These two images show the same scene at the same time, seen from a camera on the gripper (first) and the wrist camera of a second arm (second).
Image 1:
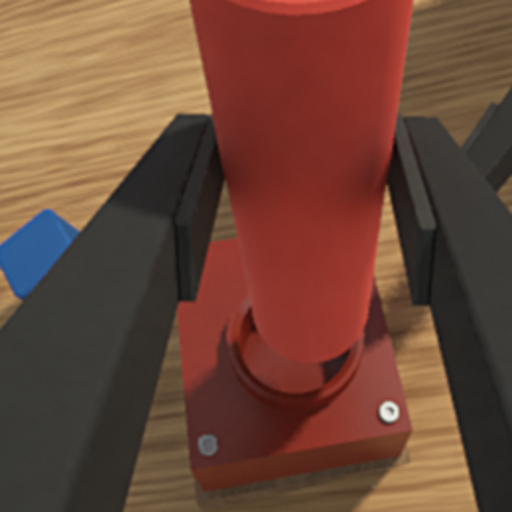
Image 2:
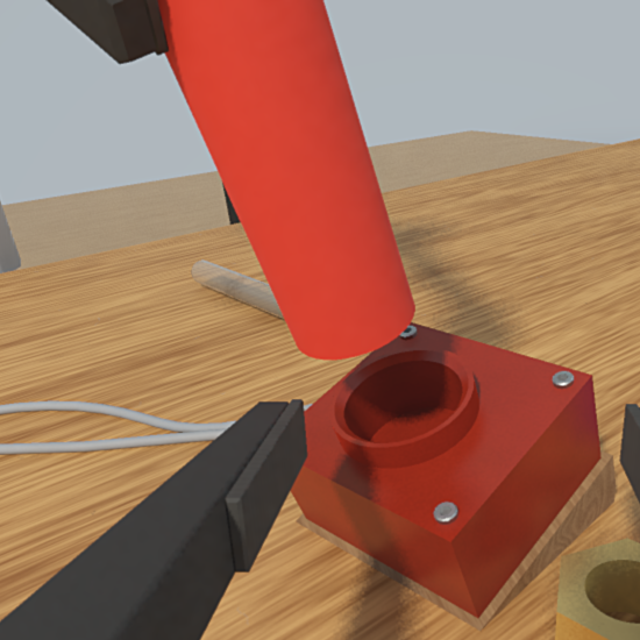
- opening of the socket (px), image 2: [400, 393]
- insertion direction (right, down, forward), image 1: [0.01, 0.57, 0.82]
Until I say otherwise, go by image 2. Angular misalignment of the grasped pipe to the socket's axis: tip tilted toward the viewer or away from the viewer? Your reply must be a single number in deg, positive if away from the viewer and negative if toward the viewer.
-1
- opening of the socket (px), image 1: [295, 333]
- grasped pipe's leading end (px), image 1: [310, 305]
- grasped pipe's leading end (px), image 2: [354, 321]
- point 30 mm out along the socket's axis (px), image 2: [366, 297]
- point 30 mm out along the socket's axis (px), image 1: [293, 291]
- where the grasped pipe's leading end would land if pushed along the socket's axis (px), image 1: [309, 339]
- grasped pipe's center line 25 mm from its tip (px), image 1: [309, 265]
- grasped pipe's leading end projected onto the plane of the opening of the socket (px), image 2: [384, 400]
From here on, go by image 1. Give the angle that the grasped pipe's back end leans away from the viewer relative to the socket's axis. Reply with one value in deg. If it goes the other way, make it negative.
-1
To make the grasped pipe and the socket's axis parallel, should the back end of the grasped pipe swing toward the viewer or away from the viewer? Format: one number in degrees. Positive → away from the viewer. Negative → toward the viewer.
1
